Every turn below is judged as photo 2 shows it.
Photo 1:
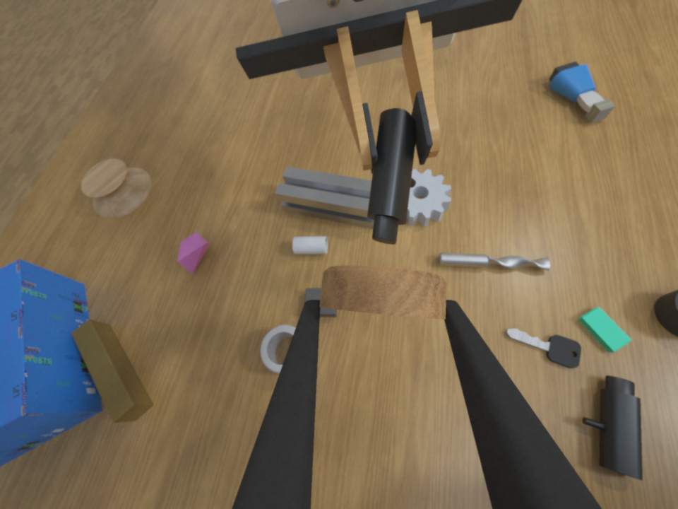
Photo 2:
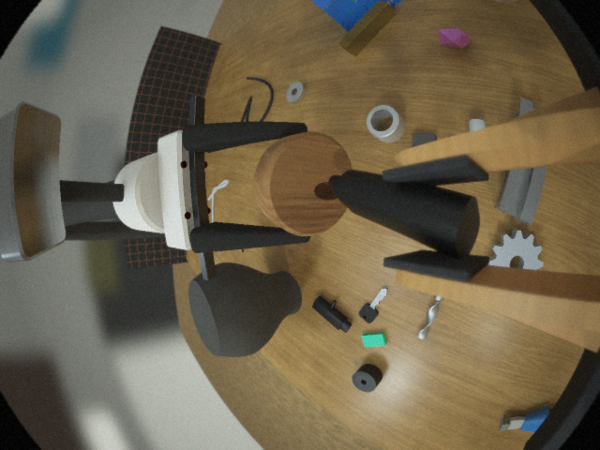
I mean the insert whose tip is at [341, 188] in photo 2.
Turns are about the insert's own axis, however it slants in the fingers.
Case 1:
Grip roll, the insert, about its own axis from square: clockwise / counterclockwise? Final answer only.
Clockwise
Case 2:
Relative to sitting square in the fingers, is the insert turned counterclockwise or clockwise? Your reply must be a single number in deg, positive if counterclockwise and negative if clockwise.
-31
